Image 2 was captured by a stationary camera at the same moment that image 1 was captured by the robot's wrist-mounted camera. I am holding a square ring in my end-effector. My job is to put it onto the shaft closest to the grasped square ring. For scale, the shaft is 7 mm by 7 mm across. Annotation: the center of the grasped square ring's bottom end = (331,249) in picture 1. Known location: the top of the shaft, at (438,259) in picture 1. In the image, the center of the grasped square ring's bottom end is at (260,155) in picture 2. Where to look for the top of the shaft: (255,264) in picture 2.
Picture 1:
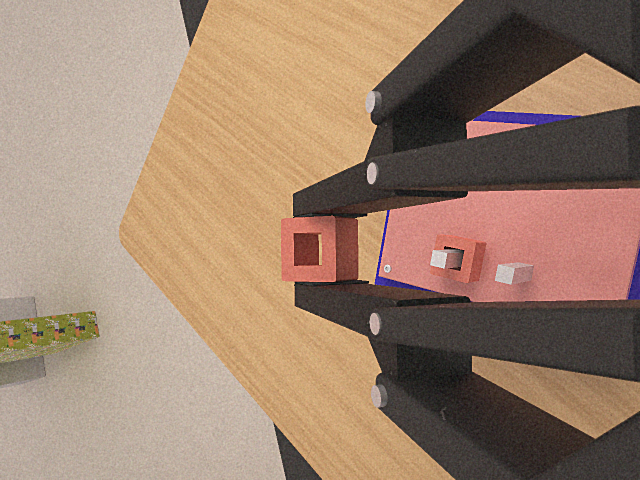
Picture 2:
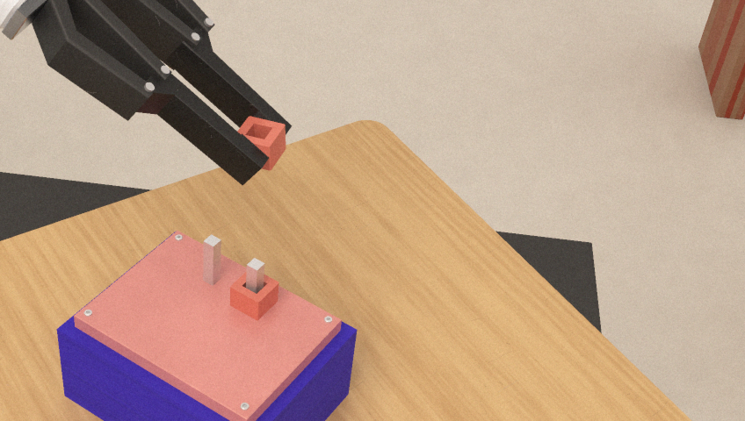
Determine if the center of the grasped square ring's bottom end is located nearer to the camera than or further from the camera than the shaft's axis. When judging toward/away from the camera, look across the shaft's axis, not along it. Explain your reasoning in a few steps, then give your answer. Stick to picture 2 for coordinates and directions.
Picture 2: leading end at (260,155), shaft at (255,264)
Picture 1: leading end at (331,249), shaft at (438,259)
Let g be the gap along the axis, d the offset away from picture 2's camera, and s the offset to the right in picture 2
s ≈ -0.2 mm
In picture 2 it looks 53.9 mm out along the axis: 0.71 g + 0.7 d = 53.9
In picture 1 it looks -5.4 mm across the axis (down is positive): 0.94 d + 0.33 s = -5.4
Solving: g = 81.5 mm, d = -5.7 mm
Final answer: Nearer

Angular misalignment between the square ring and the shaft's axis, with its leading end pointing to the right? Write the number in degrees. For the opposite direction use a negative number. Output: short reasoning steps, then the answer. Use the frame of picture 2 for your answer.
Leading end at (260,155)
10 mm back along its center line: (259,139)
If it were straight, that would be at (261,139)
The difference has a component of 1.7 px to the left
At about 2.05 px/mm, that's 1.7 / 2.05 = 0.8 mm
Its rear end leans asin(0.8 / 10) = 5° that way, so its leading end points to the right
Final answer: 5

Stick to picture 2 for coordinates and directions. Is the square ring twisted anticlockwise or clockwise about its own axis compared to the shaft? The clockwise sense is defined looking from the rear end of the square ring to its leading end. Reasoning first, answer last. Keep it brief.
Across its leading end, its midline runs from (242,150) to (278,159)
Matched to the shaft, that would run from (244,148) to (276,162)
So it's rolled about 13° anticlockwise
Final answer: Anticlockwise

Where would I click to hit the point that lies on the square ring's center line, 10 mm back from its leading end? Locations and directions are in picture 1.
(316,249)

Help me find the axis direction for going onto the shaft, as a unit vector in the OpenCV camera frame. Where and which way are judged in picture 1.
[0.59, 0.00, 0.81]

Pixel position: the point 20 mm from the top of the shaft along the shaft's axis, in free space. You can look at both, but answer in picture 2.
(257,237)

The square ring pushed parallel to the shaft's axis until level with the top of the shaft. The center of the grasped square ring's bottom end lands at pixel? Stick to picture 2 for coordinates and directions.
(255,271)

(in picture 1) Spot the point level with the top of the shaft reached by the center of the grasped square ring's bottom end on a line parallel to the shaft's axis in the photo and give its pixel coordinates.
(434,247)

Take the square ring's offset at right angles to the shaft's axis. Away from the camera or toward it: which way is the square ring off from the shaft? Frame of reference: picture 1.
away
